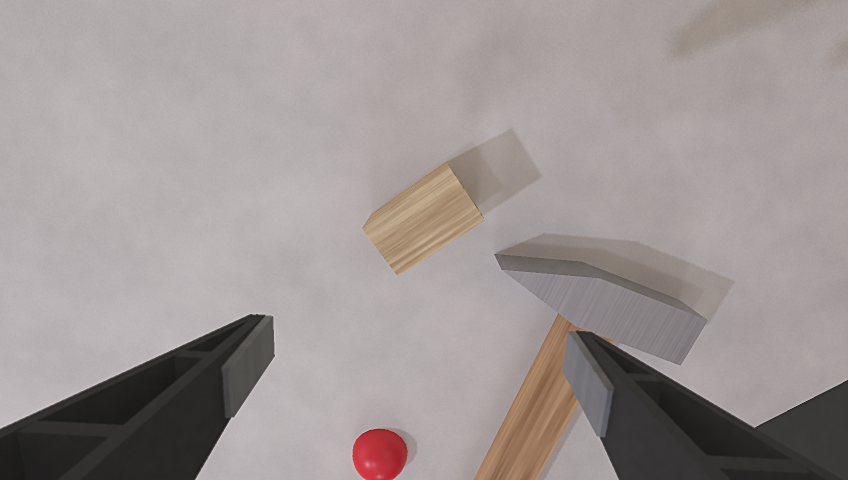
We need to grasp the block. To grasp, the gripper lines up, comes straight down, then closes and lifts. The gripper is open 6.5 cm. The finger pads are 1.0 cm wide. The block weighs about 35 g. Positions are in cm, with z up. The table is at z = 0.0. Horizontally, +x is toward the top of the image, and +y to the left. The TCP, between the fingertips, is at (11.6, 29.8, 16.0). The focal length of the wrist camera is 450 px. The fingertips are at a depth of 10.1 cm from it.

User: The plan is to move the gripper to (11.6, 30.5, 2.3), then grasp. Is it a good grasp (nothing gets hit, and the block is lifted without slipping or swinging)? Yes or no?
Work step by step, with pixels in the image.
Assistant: Open fingertips: (349, 213) and (475, 219)
Their height above the table: 2.3 cm
Way in: a finger hits the block at (481, 222).
Answer: No

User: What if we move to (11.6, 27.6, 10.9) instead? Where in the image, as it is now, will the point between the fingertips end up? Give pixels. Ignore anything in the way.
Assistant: (489, 270)

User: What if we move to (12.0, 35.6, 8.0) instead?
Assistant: (278, 235)
